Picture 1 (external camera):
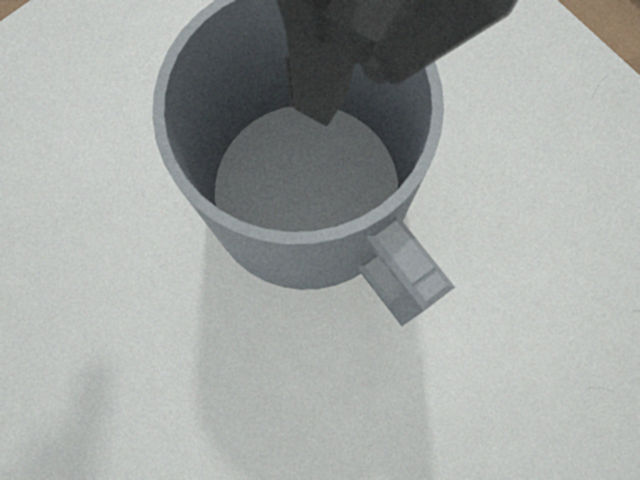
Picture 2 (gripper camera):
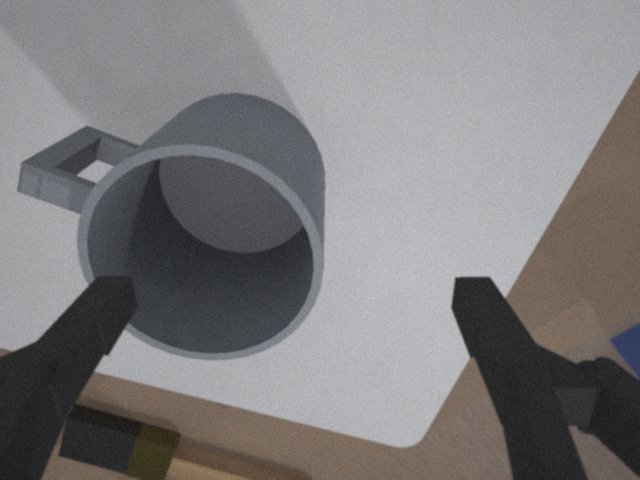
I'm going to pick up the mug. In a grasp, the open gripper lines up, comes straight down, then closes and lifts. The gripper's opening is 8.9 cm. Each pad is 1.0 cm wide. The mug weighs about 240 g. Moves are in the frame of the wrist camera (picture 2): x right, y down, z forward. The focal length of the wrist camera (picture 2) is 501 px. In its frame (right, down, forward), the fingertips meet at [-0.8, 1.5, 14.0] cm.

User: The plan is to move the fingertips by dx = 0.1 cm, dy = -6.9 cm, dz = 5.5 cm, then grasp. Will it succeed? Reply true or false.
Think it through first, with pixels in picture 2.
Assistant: Open fingertips: [190, 101] and [418, 100]
Their height above the table: 4.3 cm
Way in: a finger hits the mug at [149, 151].
Answer: false

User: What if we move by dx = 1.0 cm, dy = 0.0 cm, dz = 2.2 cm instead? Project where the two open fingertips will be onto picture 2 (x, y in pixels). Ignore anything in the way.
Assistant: [190, 284] and [464, 285]

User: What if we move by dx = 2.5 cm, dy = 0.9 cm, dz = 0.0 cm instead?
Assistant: [223, 322] and [541, 323]
